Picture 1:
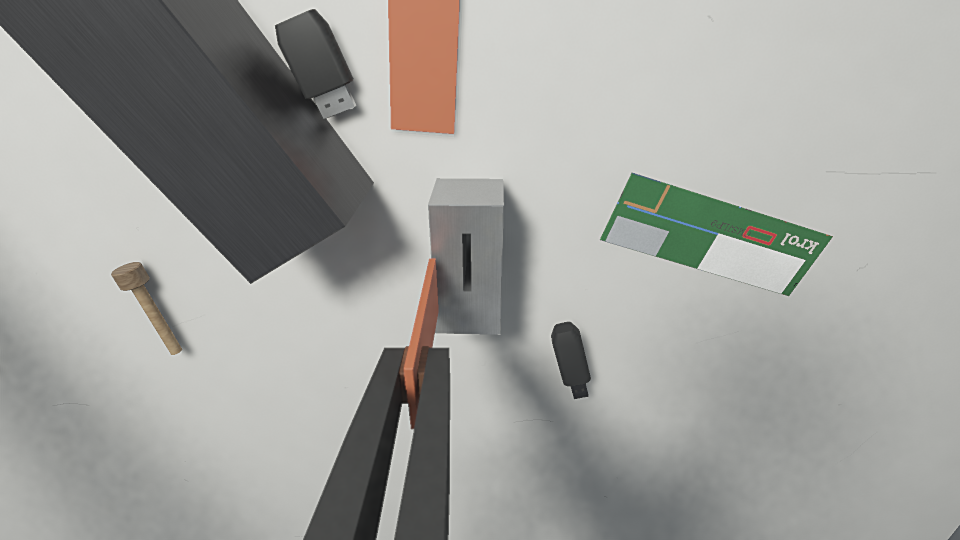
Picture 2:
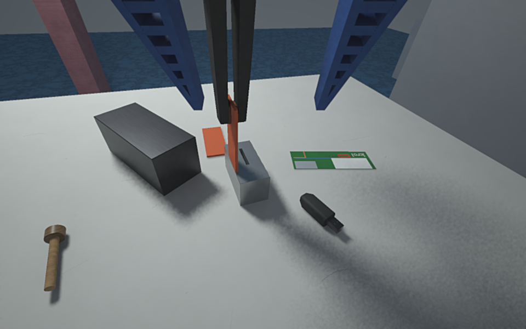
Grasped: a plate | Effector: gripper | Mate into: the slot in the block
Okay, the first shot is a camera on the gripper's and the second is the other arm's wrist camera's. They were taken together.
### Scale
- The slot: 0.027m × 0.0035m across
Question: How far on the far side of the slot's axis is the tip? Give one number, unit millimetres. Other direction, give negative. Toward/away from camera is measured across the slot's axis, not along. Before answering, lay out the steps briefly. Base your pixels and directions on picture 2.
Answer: Picture 2: tip at [233, 163], slot at [243, 156]
Picture 1: tip at [434, 285], slot at [466, 263]
Let g be the gap along the axis, d the offset away from picture 2's camera, and s the offset to the right in picture 2
s ≈ -10.8 mm
In picture 2 it looks -6.5 mm out along the axis: 0.78 g + 0.62 d + 0.02 s = -6.5
In picture 1 it looks 10.7 mm out along the axis: 0.48 g - 0.87 d + 0.12 s = 10.7
Solving: g = 2.0 mm, d = -12.7 mm
Answer: -12.7
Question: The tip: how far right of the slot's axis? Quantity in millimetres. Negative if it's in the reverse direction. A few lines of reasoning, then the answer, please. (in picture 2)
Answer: Tip at [233, 163], slot at [243, 156]
Gap along the axis ≈ 2.1 mm
Pushed straight in, it lands at [233, 164]
Its miss has a component of 11.0 px left
Scale that way ≈ 1.02 px/mm
Offset = 11.0 / 1.02 = 10.8 mm
Answer: -10.8
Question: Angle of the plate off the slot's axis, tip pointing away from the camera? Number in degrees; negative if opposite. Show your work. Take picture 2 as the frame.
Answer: If it were straight, the plate would be seen about 50° from end-on
It's seen about 47° from end-on
Its back end leans 50 - 47 = 3° closer to the camera, so its tip points farther from the camera
Answer: 3
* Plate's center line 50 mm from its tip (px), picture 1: [417, 370]
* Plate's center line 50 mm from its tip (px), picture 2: [231, 117]
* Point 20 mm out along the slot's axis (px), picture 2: [243, 139]
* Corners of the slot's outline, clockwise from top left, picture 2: [238, 148], [241, 148], [249, 164], [246, 164]
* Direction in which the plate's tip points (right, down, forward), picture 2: [-0.06, 0.73, 0.68]
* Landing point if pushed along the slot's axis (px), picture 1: [434, 282]
